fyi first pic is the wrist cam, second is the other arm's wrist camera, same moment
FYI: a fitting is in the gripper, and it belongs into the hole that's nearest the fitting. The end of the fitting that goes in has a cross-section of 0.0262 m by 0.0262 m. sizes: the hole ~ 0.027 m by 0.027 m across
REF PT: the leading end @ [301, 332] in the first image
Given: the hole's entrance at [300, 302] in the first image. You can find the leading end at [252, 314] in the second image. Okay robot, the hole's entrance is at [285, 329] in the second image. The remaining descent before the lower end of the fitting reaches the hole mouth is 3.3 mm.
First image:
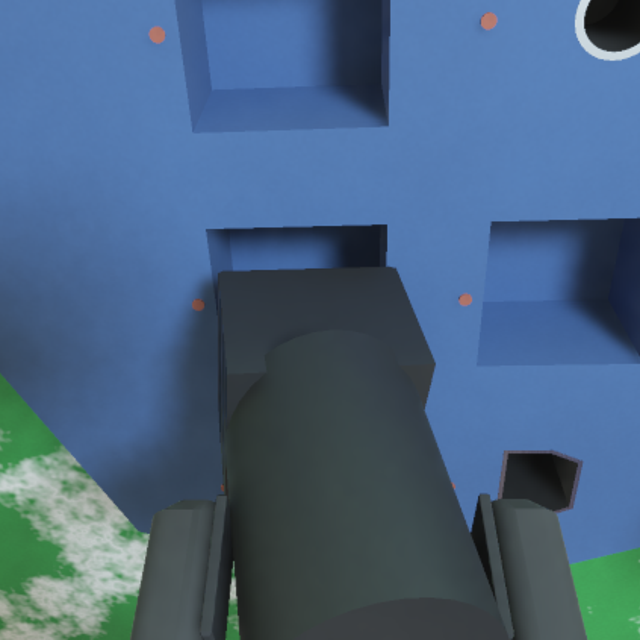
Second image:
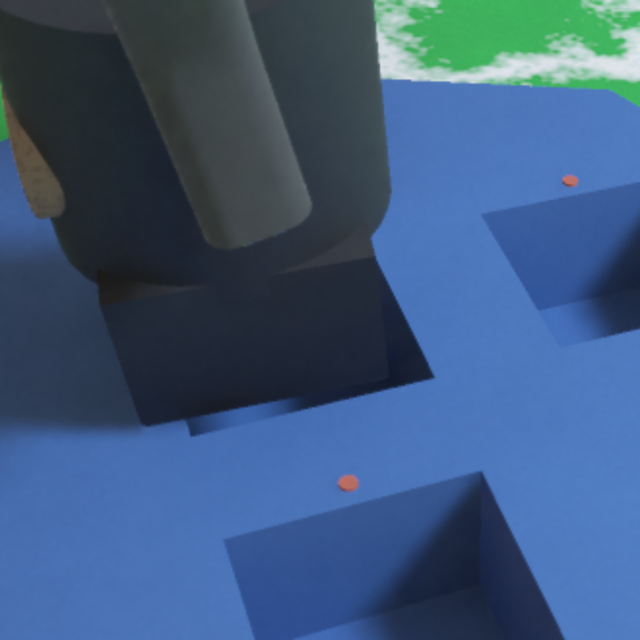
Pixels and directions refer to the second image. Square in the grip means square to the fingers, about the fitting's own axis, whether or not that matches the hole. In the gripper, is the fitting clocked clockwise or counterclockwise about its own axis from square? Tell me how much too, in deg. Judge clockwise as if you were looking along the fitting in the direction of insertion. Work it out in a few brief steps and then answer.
Across its leading end, its midline runs from [138, 335] to [362, 293]
Square in the fingers, that would run from [140, 346] to [358, 283]
So it's rolled about 7° clockwise
=> clockwise, 7°
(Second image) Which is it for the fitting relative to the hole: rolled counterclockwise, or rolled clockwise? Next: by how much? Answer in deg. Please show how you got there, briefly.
Across its leading end, its midline runs from [138, 335] to [362, 293]
Matched to the hole, that would run from [140, 345] to [359, 283]
So it's rolled about 7° clockwise
=> clockwise, 7°
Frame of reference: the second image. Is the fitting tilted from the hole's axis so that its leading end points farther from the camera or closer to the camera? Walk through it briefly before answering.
If it were straight, the fitting would be seen about 50° from end-on
It's seen about 39° from end-on
Its back end leans 50 - 39 = 11° closer to the camera, so its leading end points farther from the camera
=> farther
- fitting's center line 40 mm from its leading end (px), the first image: [351, 565]
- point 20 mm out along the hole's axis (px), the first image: [294, 385]
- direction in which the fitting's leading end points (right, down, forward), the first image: [-0.14, -0.60, 0.79]
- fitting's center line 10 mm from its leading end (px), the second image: [239, 257]
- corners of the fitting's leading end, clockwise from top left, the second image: [127, 251], [343, 214], [382, 379], [149, 426]
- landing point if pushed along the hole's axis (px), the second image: [254, 336]
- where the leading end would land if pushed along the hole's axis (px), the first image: [302, 320]
